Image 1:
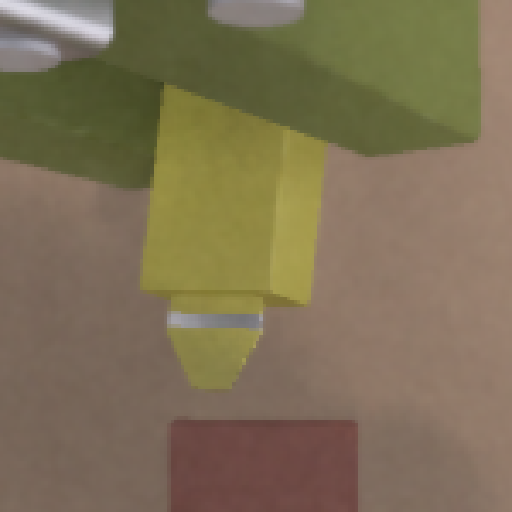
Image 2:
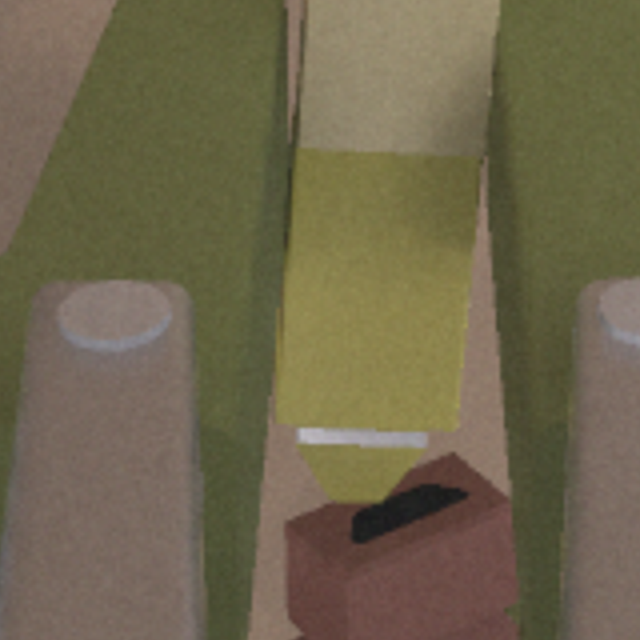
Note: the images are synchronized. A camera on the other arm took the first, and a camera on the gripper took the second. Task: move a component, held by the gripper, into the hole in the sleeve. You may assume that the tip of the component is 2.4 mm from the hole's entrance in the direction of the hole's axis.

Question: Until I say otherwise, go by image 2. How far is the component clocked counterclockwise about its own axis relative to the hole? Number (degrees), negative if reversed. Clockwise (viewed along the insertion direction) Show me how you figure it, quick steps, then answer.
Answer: Across its tip, its midline runs from x=329, y=497 to x=380, y=498
Matched to the hole, that would run from x=333, y=504 to x=376, y=491
So it's rolled about 31° clockwise
So: -31
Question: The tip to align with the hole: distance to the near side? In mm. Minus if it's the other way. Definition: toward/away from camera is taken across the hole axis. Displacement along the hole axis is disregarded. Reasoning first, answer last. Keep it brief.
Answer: Image 2: tip at x=355, y=497, hole at x=402, y=509
Image 1: tip at x=213, y=389, hole at x=264, y=423
Let g be the gap along the axis, d the offset away from image 2's camera, and s the offset to the right in image 2
s ≈ -2.9 mm
In image 2 it looks 0.7 mm out along the axis: 0.81 g + 0.59 d + 0.01 s = 0.7
In image 1 it looks 2.4 mm out along the axis: 1.0 g - 0.08 d + 0.05 s = 2.4
Solving: g = 2.4 mm, d = -2.0 mm
So: -2.0
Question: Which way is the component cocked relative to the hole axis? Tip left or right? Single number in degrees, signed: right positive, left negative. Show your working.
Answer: Tip at x=355, y=497
30 mm back along its center line: x=395, y=39
If it were straight, that would be at x=348, y=49
The difference has a component of 47.5 px right
At about 17.41 px/mm, that's 47.5 / 17.41 = 2.7 mm
Its back end leans asin(2.7 / 30) = 5° that way, so its tip points left
So: -5
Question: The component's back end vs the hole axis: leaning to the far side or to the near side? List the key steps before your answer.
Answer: If it were straight, the component would be seen about 54° from end-on
It's seen about 58° from end-on
Its back end leans 58 - 54 = 4° to the far side, so its tip points to the near side
So: Far side
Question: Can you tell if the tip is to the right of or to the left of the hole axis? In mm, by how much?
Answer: Left, 2.9 mm
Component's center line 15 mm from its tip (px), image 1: x=237, y=181
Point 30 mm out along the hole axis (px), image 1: x=265, y=8
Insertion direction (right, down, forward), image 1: [0.00, 0.99, -0.10]
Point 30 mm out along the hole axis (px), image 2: x=399, y=71
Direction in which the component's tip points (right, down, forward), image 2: [-0.09, 0.96, 0.25]
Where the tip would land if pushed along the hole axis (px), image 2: x=355, y=530
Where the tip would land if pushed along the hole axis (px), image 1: x=213, y=423
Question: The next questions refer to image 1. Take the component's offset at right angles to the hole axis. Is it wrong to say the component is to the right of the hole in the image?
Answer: Yes
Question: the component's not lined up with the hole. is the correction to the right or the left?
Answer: to the right
